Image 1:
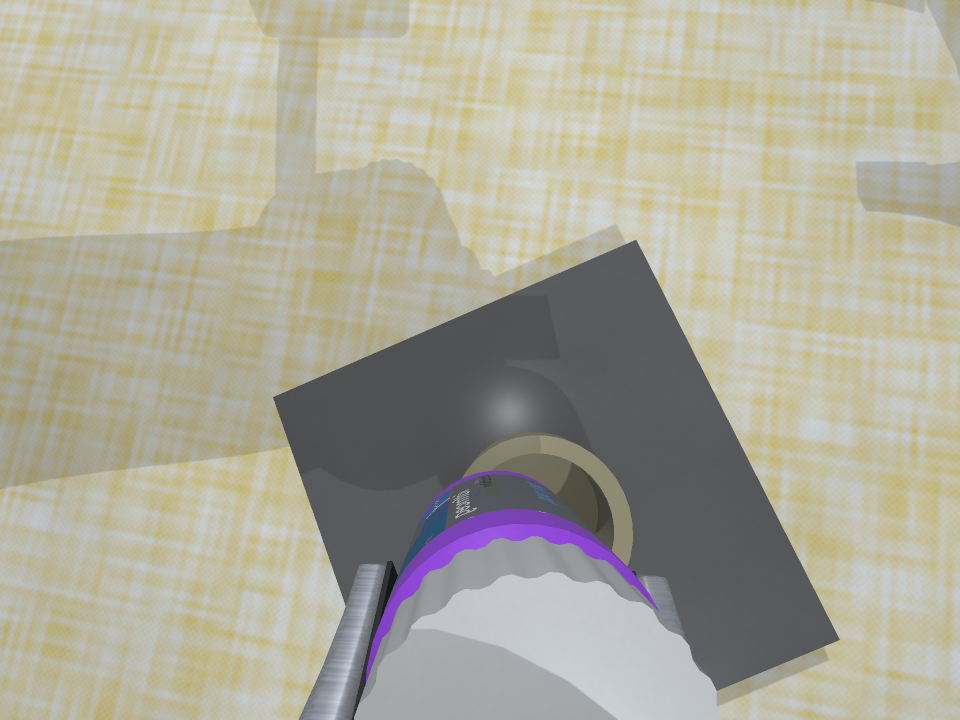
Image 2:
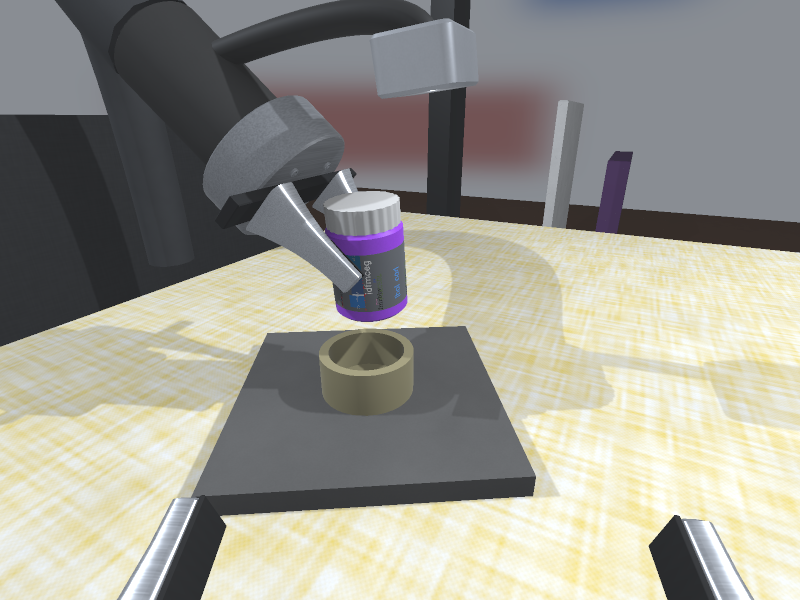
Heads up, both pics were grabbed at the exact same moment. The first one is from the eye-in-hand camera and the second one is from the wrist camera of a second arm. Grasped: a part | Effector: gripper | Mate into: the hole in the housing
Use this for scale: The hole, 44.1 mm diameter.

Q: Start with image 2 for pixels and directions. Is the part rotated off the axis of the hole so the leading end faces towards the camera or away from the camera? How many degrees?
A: Away, 5°
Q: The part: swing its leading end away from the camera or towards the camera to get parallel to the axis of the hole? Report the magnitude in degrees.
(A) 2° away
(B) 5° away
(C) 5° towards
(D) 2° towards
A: C
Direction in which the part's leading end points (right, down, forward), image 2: [0.06, 0.88, 0.47]
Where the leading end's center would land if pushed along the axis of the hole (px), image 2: (373, 340)
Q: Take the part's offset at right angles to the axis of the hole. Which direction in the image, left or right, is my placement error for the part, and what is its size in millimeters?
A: Right, 4.2 mm
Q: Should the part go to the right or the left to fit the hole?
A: It should go to the left.
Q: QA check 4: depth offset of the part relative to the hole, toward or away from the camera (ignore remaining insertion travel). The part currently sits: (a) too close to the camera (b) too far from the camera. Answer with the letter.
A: b
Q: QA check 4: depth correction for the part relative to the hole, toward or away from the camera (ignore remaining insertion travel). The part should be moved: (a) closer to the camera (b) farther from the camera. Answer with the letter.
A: a
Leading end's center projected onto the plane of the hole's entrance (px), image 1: (499, 529)
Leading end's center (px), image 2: (372, 305)
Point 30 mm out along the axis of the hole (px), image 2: (364, 302)
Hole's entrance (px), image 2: (366, 349)
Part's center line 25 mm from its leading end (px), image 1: (506, 603)
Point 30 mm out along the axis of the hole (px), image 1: (548, 563)
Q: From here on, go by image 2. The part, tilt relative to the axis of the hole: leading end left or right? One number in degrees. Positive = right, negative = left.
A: 4
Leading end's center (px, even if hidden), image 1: (496, 555)
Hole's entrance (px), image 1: (539, 528)
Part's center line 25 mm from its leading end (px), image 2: (368, 266)
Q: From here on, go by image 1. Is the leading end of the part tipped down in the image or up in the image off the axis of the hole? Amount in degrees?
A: Up, 1°
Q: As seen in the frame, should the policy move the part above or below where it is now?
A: Above
